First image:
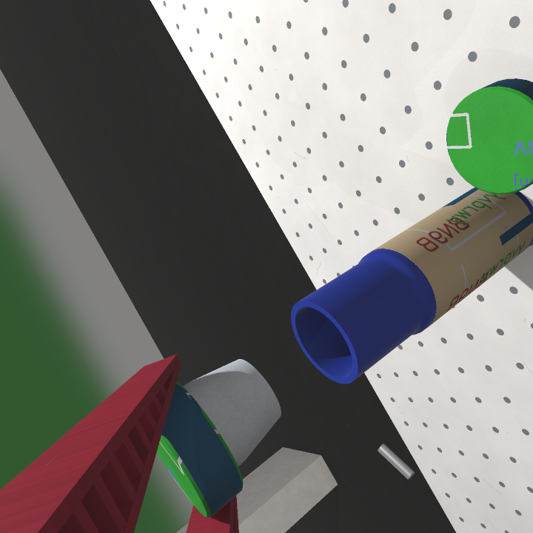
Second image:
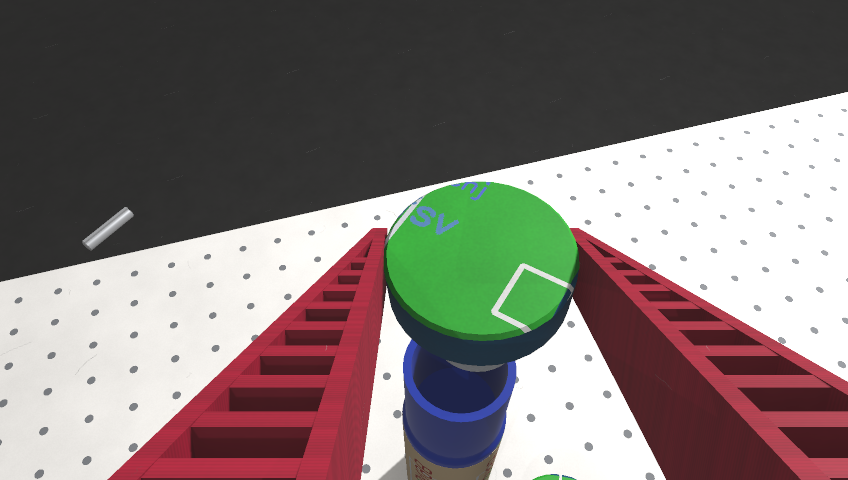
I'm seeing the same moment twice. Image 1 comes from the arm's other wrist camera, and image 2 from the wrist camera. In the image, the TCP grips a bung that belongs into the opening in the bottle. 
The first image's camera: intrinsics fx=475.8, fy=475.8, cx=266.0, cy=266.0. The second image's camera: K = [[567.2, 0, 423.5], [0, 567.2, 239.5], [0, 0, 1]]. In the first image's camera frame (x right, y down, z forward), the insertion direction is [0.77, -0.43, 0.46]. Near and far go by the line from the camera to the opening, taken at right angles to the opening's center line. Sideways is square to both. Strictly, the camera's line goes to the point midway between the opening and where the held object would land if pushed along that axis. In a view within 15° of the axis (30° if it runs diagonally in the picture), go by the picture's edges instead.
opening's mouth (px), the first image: (322, 342)
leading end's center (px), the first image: (257, 388)
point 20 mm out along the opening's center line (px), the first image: (286, 368)
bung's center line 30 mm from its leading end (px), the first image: (191, 440)
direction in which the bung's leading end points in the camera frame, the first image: [0.75, -0.48, 0.45]
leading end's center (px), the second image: (476, 330)
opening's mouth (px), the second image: (459, 366)
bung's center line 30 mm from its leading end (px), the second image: (478, 272)
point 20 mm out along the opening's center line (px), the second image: (462, 339)
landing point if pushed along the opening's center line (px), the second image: (468, 381)
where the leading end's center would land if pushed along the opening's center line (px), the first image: (328, 338)

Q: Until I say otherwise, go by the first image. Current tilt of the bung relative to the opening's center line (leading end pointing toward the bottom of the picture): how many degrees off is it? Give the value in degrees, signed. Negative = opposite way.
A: -3

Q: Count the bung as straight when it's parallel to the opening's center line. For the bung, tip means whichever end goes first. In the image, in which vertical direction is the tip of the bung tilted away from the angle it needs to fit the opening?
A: Up

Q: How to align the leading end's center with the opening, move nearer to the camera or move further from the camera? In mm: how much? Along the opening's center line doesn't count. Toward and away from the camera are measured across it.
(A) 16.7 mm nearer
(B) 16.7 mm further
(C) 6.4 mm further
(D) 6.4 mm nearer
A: C

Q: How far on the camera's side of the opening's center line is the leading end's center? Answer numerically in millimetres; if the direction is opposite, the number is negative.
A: 6.4

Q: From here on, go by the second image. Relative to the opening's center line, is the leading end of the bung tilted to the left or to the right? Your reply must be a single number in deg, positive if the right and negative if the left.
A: 3

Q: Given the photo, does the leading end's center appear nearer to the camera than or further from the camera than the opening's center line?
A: nearer

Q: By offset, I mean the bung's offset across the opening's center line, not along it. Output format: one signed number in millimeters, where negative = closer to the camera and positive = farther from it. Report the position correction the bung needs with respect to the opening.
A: 5.1

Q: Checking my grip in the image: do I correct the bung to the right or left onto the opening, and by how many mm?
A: Left, 3.8 mm

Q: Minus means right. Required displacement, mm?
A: 3.8 mm
